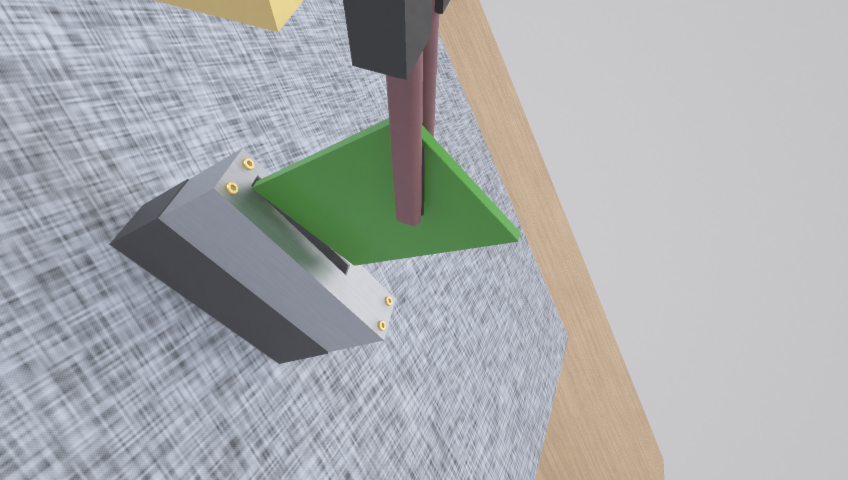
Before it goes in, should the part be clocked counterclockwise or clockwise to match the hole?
clockwise

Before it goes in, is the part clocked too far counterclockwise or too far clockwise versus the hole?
counterclockwise

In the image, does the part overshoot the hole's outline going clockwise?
No.

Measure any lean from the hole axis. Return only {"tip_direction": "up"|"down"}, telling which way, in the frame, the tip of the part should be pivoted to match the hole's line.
{"tip_direction": "down"}

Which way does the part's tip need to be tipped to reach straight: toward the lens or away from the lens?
Toward the lens, by 16°.

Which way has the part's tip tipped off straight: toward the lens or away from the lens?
Away from the lens, by 16°.

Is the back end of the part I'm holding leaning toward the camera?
Yes.

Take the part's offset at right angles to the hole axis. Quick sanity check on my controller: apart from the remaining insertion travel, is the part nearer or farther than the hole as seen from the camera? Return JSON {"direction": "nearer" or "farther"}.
{"direction": "nearer"}

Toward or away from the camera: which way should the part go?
Away from the camera
